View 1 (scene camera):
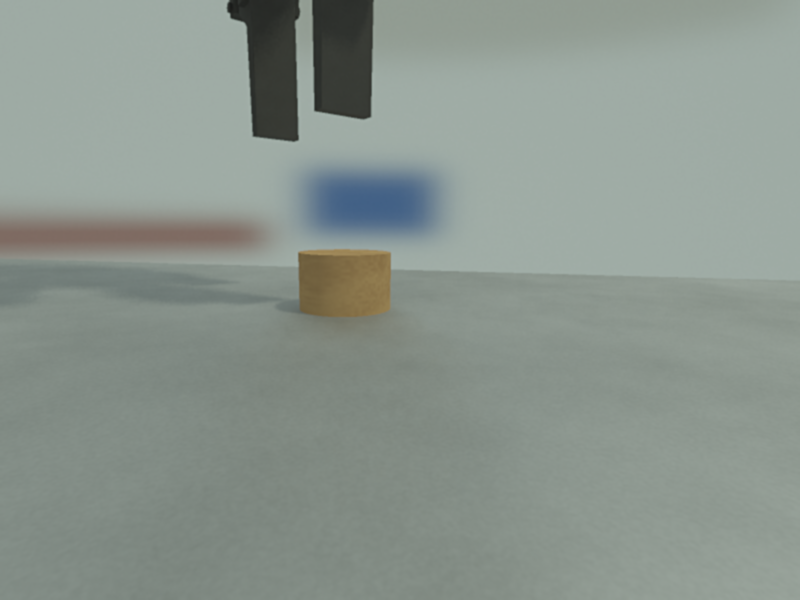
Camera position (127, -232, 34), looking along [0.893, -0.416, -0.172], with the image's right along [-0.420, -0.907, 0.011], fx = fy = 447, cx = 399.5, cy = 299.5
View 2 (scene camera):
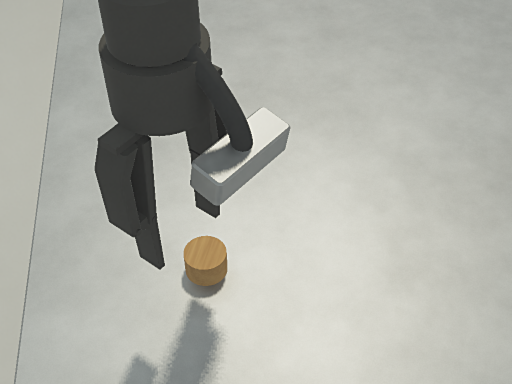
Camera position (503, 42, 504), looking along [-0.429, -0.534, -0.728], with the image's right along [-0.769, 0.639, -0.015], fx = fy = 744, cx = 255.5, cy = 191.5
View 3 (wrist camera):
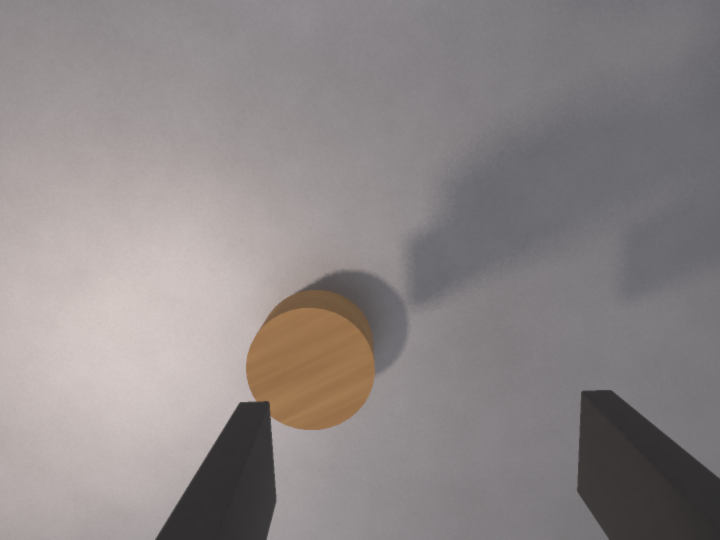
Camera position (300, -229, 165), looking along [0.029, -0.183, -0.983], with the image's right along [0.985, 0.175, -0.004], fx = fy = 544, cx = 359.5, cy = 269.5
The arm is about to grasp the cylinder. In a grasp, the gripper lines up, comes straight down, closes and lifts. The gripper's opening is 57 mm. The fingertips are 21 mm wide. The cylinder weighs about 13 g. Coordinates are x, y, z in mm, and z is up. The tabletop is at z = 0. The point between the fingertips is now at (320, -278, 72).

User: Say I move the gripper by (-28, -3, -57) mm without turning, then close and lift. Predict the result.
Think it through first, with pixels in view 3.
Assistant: Open fingertips: (206, 346) and (403, 339)
Their height above the table: 15 mm
Way in: clear.
The fingers overlap it by 7 mm from their tips.
Width at the pads: 35 mm
Once gripped, the pads press on it head-on.
Weight: about 13 g
Center of mass: (313, 356), 5 mm horizontally from the middle of where it's gripped
The pads can hold that.
Answer: It's held firmly, and lifts cleanly.

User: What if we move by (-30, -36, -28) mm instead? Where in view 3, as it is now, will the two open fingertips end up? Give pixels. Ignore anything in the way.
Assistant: (151, 507) and (381, 500)

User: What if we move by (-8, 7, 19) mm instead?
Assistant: (208, 465) and (588, 453)

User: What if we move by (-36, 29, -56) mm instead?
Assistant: (193, 231) and (398, 224)
